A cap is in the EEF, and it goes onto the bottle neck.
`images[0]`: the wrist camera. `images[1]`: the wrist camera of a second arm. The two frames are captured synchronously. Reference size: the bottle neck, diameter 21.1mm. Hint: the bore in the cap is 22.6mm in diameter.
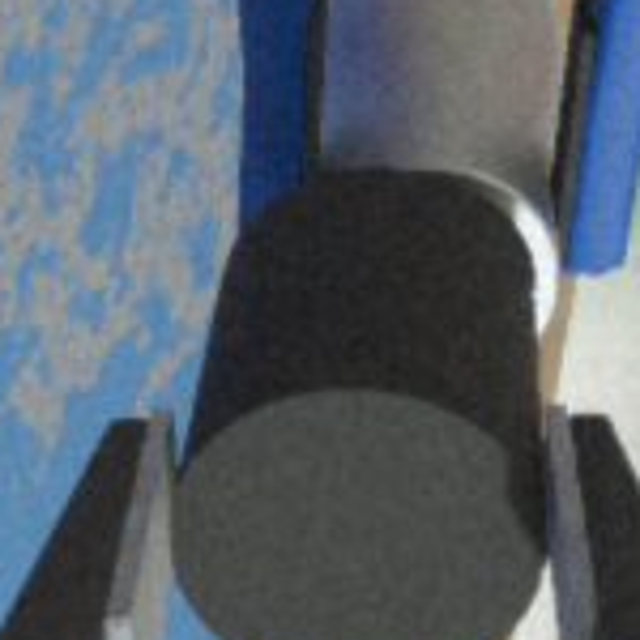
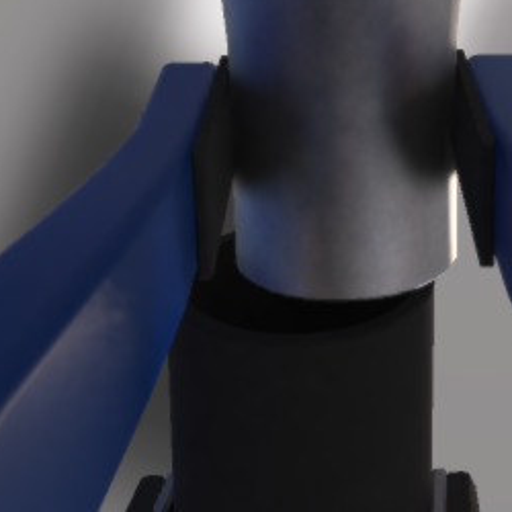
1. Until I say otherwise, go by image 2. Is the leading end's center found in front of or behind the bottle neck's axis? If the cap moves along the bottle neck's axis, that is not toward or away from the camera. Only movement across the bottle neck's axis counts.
behind
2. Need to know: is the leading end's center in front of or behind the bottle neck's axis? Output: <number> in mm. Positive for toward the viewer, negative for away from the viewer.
-1.5
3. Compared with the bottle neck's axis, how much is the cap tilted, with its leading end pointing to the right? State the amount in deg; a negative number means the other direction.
1
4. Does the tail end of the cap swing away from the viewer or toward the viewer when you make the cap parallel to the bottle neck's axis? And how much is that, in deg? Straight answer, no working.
toward, 3 deg
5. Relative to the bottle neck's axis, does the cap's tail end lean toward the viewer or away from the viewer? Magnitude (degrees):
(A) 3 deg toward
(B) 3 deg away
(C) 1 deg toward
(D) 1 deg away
B
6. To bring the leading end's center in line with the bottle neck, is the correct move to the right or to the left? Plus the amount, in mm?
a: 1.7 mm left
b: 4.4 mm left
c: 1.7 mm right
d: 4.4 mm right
d
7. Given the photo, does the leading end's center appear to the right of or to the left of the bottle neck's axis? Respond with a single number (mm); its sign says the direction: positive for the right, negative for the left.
-4.4
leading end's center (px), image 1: (377, 305)
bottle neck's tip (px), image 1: (432, 281)
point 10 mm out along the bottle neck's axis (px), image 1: (432, 341)
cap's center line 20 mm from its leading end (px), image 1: (365, 448)
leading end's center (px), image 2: (302, 274)
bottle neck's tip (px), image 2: (347, 255)
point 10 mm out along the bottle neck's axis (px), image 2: (349, 352)
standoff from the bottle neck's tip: 2.4 mm
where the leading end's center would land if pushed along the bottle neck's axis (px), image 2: (301, 251)
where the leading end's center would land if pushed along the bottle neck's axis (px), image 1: (378, 292)
